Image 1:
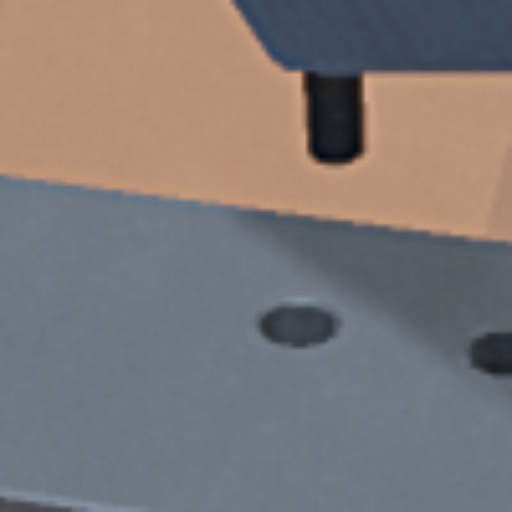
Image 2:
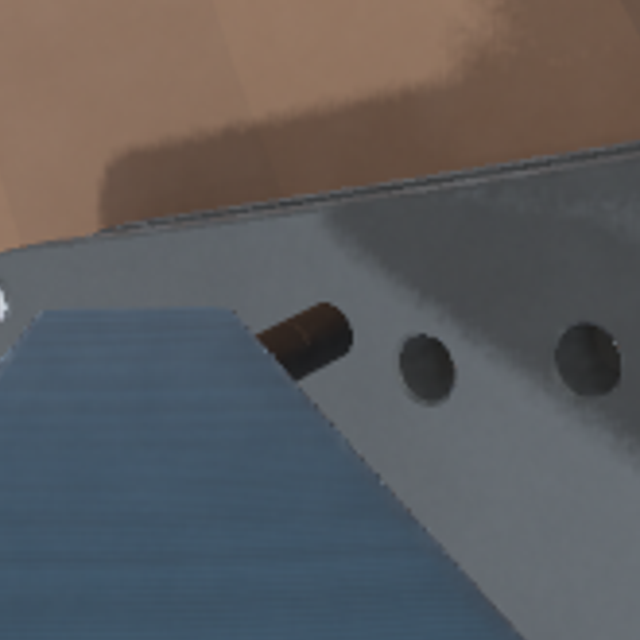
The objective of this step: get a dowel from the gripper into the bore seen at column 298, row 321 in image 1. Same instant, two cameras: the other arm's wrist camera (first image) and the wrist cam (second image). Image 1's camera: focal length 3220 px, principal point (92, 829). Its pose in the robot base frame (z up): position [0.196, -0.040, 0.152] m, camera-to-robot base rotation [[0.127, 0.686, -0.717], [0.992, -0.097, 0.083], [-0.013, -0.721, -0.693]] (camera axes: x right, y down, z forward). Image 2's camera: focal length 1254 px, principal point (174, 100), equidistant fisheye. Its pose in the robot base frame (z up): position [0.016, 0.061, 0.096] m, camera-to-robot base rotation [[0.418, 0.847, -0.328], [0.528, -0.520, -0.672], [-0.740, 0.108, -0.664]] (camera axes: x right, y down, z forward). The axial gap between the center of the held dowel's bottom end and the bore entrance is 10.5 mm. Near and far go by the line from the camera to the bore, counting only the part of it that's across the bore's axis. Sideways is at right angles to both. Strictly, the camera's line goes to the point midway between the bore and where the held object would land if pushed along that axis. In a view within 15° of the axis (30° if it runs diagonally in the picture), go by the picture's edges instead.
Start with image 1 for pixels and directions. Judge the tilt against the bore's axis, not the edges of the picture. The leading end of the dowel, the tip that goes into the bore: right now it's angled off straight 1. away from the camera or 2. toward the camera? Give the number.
1

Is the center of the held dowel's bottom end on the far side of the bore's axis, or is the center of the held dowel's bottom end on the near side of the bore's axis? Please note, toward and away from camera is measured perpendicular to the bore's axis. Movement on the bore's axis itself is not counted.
Far side

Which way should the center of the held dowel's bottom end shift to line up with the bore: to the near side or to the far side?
Near side

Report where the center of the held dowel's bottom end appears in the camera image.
(337, 150)

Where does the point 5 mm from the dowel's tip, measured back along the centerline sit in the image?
(333, 91)

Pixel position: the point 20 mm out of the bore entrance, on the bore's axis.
(307, 70)

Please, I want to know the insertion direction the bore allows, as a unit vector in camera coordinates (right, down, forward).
[0.01, 0.72, 0.69]

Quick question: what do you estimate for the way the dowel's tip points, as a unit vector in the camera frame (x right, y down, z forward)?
[0.11, 0.64, 0.76]

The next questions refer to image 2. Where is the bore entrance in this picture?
(424, 369)

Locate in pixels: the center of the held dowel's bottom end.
(333, 328)

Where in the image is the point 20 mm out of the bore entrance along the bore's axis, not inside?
(243, 446)

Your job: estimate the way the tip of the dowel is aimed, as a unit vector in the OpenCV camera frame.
[0.75, -0.24, 0.62]

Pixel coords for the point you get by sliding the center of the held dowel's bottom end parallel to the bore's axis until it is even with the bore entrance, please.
(422, 295)

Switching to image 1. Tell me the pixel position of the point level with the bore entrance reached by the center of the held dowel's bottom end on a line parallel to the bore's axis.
(331, 278)
